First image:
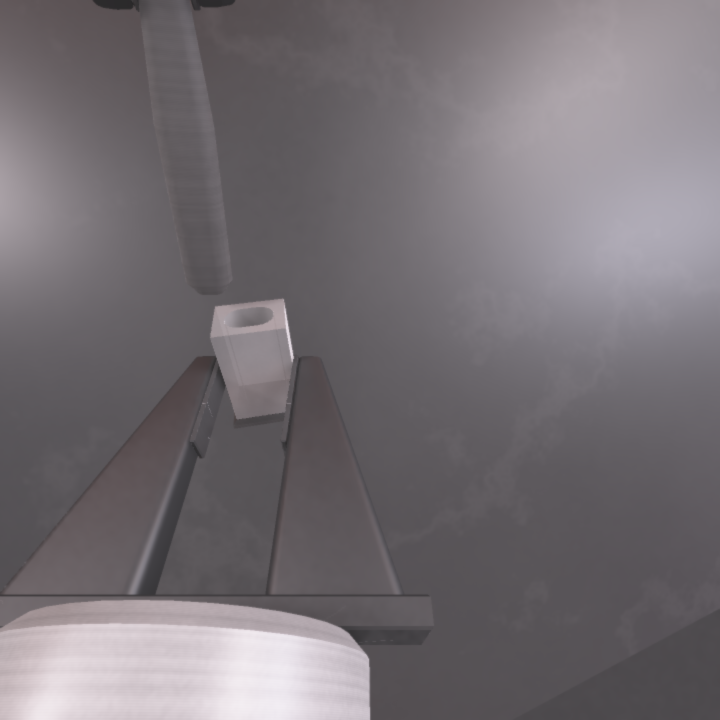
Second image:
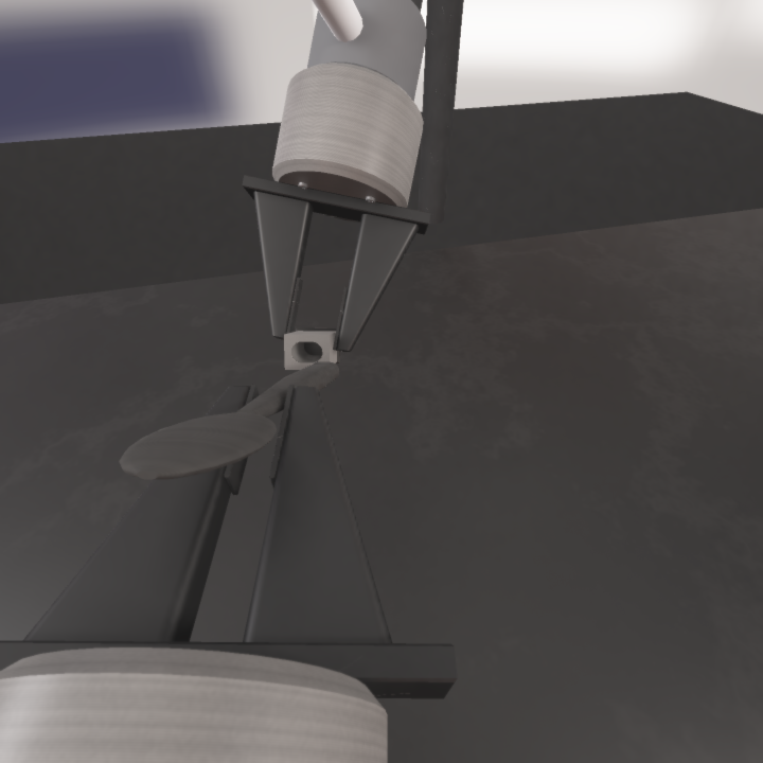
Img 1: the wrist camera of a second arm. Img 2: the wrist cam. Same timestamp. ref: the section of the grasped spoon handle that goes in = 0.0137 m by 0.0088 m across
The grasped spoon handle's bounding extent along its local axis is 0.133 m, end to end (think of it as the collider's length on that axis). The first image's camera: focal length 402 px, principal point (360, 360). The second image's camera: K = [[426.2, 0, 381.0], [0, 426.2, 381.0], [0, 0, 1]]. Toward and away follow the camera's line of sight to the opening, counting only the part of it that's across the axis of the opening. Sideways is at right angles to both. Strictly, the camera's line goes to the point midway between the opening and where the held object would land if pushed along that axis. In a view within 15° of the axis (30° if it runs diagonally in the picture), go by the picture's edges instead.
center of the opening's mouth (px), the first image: (249, 316)
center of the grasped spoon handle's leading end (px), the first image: (211, 290)
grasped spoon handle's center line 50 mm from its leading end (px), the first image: (181, 104)
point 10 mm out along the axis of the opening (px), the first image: (242, 288)
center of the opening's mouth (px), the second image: (306, 352)
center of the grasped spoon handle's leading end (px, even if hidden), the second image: (327, 370)
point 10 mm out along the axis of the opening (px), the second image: (303, 354)
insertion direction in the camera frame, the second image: [0.00, -0.17, 0.99]
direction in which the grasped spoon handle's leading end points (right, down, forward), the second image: [0.11, -0.17, 0.98]
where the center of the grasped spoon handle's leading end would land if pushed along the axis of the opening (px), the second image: (328, 368)
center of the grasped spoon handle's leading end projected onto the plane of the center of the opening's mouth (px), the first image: (216, 307)
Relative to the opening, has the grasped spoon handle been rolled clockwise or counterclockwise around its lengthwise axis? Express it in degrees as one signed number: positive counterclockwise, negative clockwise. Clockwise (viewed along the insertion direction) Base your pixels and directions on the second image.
0.0
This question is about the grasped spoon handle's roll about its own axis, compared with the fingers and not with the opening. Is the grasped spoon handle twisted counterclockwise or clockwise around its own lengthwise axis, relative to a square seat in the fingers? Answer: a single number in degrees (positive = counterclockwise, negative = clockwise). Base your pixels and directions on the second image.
0.0
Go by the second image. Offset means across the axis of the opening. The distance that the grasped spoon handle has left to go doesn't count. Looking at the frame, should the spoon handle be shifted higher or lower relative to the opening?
Higher
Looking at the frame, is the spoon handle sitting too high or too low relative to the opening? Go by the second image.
Too low
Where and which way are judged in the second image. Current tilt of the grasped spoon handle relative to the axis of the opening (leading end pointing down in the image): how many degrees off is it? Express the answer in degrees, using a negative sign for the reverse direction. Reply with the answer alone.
0.1
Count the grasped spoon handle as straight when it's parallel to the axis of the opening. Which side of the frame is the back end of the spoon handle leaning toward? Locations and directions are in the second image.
Left
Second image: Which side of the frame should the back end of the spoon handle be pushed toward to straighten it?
Right
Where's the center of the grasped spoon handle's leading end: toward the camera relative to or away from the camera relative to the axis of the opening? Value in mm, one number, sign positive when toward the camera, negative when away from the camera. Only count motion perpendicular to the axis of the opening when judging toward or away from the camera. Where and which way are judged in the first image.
-10
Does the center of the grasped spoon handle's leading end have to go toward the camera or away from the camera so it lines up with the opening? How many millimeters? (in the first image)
toward, 10 mm
